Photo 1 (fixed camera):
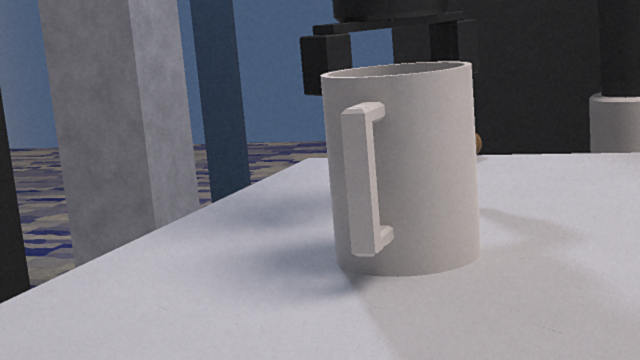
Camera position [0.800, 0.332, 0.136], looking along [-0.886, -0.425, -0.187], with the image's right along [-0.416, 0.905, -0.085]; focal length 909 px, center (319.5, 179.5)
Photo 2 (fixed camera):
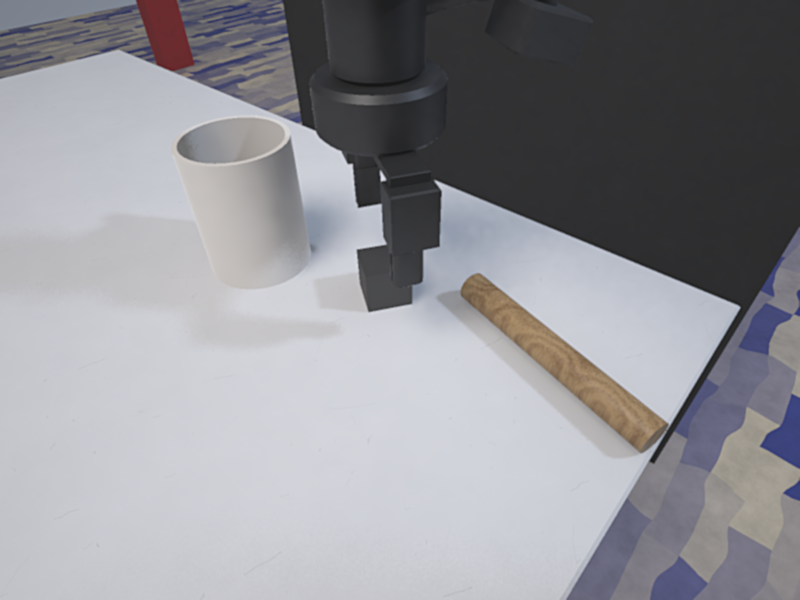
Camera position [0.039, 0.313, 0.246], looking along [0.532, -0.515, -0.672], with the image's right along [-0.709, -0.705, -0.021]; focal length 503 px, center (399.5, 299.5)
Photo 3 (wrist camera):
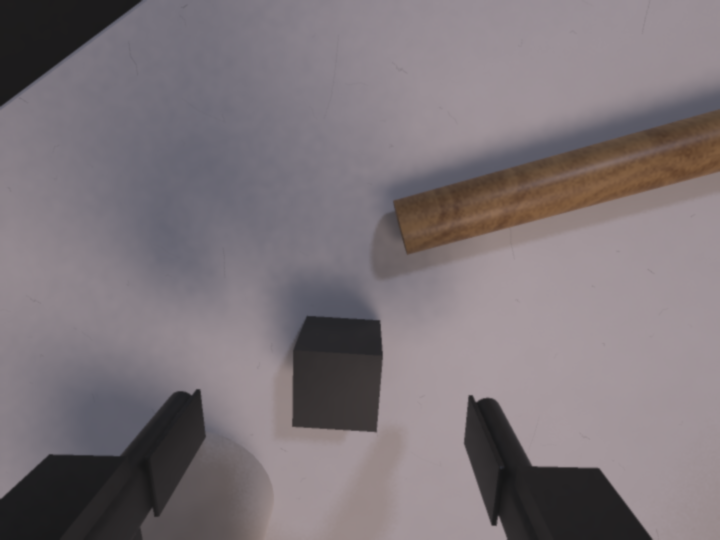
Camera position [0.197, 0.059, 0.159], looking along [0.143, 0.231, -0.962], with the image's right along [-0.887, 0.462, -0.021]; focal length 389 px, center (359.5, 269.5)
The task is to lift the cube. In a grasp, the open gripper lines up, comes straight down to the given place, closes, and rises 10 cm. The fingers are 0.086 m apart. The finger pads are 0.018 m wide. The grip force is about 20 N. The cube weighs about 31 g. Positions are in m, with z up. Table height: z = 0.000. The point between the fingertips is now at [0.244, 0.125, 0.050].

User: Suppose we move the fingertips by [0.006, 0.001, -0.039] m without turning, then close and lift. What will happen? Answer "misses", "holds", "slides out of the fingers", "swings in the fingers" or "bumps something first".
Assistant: holds
